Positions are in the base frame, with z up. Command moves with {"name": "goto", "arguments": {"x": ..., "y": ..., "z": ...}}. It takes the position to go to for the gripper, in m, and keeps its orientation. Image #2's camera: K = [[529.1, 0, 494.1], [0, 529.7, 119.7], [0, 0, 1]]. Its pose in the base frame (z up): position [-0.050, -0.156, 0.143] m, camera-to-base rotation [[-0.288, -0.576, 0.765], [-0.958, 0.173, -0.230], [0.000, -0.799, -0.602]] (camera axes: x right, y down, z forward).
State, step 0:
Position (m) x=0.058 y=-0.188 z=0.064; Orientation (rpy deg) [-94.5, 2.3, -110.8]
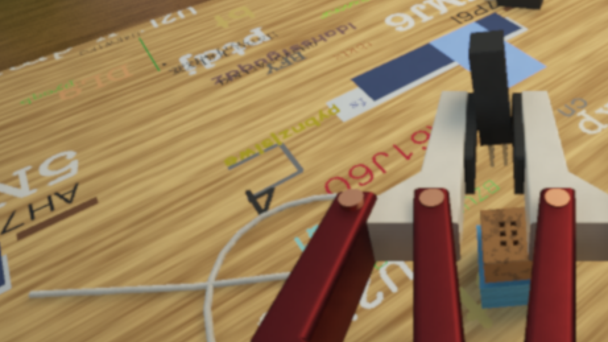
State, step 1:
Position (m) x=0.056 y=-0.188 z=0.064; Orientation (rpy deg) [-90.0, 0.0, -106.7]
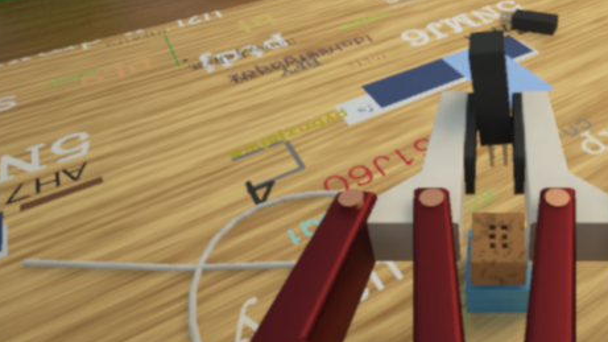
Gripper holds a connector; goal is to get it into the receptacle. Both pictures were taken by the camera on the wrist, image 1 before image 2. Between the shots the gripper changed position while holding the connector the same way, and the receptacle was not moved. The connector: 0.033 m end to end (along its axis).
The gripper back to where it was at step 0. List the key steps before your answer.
Now at x=0.056 y=-0.188 z=0.064
Move by x=0.002 y=0.000 z=0.000
x: 0.056 + 0.002 = 0.058
y: -0.188 + 0.000 = -0.188
z: 0.064 + 0.000 = 0.064
=> {"name": "goto", "arguments": {"x": 0.058, "y": -0.188, "z": 0.064}}
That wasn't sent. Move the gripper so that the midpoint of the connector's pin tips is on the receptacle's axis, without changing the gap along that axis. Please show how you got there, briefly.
Now at x=0.056 y=-0.188 z=0.064
Move by x=-0.001 y=0.000 z=0.000
x: 0.056 - 0.001 = 0.055
y: -0.188 + 0.000 = -0.188
z: 0.064 + 0.000 = 0.064
=> {"name": "goto", "arguments": {"x": 0.055, "y": -0.188, "z": 0.064}}
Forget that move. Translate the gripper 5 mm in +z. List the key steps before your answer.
Now at x=0.056 y=-0.188 z=0.064
Move by x=0.000 y=0.000 z=0.005
x: 0.056 + 0.000 = 0.056
y: -0.188 + 0.000 = -0.188
z: 0.064 + 0.005 = 0.069
=> {"name": "goto", "arguments": {"x": 0.056, "y": -0.188, "z": 0.069}}
